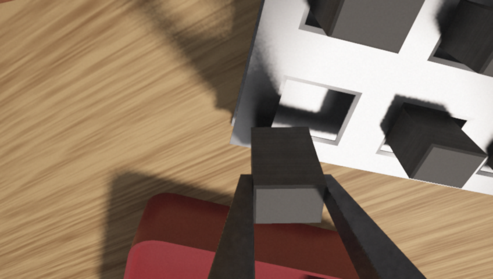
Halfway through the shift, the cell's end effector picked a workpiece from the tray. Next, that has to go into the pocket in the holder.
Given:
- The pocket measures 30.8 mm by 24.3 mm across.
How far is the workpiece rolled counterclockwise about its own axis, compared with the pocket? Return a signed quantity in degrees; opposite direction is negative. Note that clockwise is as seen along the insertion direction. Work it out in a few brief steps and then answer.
Across its tip, its midline runs from (252, 143) to (303, 143)
Matched to the pocket, that would run from (253, 138) to (302, 148)
So it's rolled about 13° counterclockwise
=> 13
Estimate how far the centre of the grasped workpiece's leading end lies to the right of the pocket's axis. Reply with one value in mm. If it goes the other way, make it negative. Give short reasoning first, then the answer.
Tip at (278, 143), pocket at (312, 113)
Gap along the axis ≈ 6.2 mm
Pushed straight in, it lands at (277, 135)
Its miss has a component of 39.2 px left
Scale that way ≈ 2.25 px/mm
Offset = 39.2 / 2.25 = 17.4 mm
=> -17.4
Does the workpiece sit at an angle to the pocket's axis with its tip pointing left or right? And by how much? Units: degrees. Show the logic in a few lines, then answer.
Tip at (278, 143)
30 mm back along its center line: (285, 188)
If it were straight, that would be at (284, 189)
The difference has a component of 1.9 px right
At about 2.72 px/mm, that's 1.9 / 2.72 = 0.7 mm
Its back end leans asin(0.7 / 30) = 1° that way, so its tip points left
=> left, 1°
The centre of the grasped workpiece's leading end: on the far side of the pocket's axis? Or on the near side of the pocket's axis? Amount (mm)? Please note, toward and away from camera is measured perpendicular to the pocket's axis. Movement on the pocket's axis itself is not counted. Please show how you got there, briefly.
Tip at (278, 143), pocket at (312, 113)
Gap along the axis ≈ 6.2 mm
Pushed straight in, it lands at (277, 135)
Its miss has a component of 14.6 px to the far side
Scale that way ≈ 1.89 px/mm
Offset = 14.6 / 1.89 = 7.7 mm
=> far side, 7.7 mm
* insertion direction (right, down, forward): [0.00, -0.56, 0.83]
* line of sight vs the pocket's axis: 31°
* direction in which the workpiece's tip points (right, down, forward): [-0.02, -0.55, 0.83]
